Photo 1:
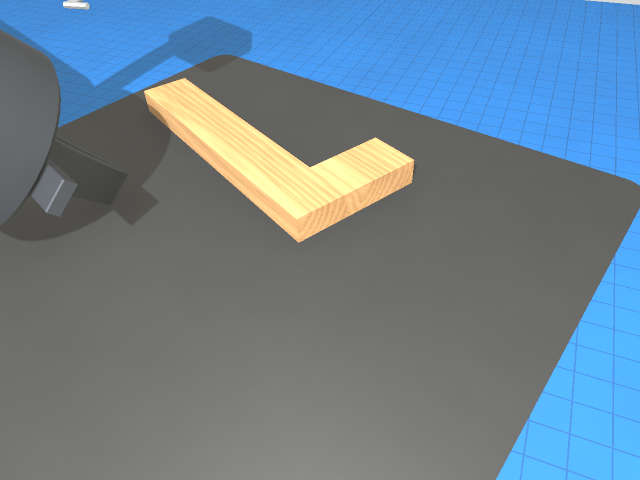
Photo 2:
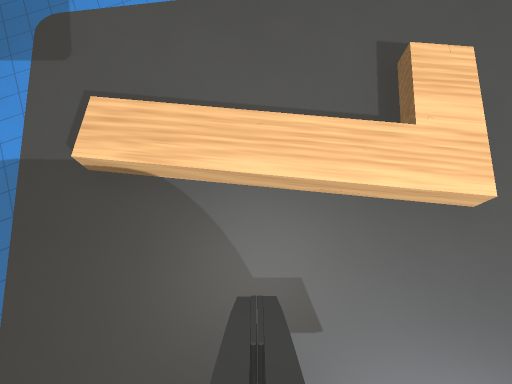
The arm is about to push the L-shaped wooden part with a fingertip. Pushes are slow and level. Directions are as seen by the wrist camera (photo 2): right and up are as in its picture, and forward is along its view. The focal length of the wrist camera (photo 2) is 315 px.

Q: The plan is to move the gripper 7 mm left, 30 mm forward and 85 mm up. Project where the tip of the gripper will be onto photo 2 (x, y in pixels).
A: [241, 92]

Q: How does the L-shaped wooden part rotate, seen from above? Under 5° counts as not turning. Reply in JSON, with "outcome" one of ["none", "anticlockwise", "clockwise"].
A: {"outcome": "clockwise"}

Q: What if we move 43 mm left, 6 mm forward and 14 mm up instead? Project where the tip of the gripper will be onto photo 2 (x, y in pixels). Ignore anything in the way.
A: [137, 269]
